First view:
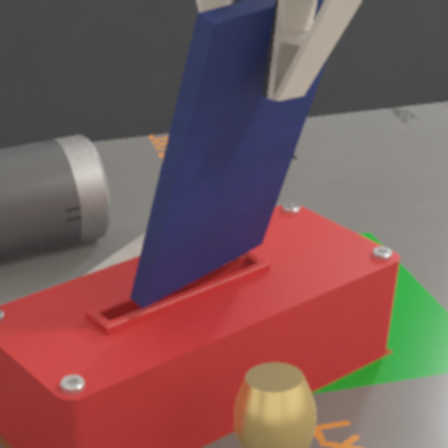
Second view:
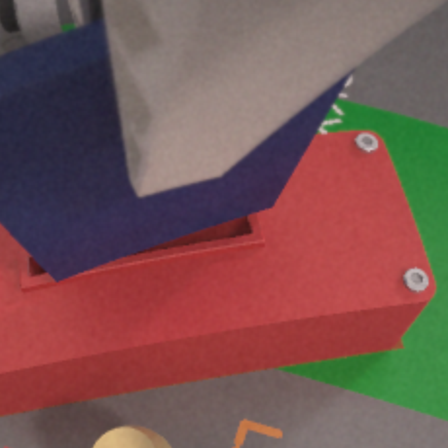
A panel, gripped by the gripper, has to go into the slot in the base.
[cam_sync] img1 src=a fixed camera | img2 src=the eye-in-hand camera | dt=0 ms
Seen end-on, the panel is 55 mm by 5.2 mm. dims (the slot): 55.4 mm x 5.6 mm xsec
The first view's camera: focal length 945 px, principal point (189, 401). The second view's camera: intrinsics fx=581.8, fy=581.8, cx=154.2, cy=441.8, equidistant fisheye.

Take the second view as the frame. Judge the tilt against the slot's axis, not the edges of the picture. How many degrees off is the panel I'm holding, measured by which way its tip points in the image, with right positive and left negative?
-3°
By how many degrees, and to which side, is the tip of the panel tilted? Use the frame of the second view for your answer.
3° to the left
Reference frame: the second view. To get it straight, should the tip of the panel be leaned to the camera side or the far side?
Lean it 16° to the camera side.
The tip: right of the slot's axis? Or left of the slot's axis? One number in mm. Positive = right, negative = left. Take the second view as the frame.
+6.4
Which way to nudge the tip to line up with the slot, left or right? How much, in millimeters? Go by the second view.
Left, 6.4 mm
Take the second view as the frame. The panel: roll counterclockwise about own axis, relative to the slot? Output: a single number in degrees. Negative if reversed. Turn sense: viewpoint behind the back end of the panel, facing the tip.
+11
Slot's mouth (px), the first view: (181, 285)
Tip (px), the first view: (199, 270)
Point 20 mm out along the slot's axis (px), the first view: (181, 224)
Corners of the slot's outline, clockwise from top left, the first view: (98, 311), (245, 255), (257, 262), (109, 320)
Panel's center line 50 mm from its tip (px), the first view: (243, 122)
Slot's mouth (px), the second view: (137, 242)
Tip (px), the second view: (161, 232)
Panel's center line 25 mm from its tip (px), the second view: (161, 198)
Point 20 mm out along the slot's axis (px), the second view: (122, 198)
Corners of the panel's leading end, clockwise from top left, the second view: (49, 263), (264, 188), (272, 207), (56, 282)
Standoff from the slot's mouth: 3.3 mm
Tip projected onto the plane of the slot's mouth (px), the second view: (163, 239)
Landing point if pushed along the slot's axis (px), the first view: (199, 279)
